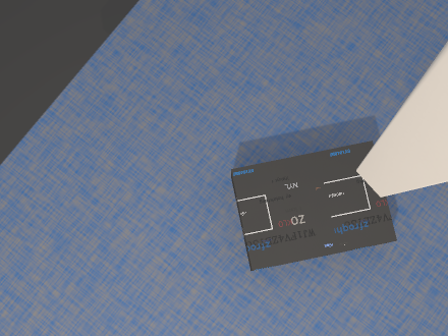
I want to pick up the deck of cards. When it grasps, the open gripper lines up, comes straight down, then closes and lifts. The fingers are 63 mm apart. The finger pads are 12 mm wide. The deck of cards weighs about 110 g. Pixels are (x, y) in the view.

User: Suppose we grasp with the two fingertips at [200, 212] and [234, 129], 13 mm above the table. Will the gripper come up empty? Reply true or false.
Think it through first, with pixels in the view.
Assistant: Way in: clear.
Between the pads: nothing. They close 3 mm to the side of it.
Answer: true
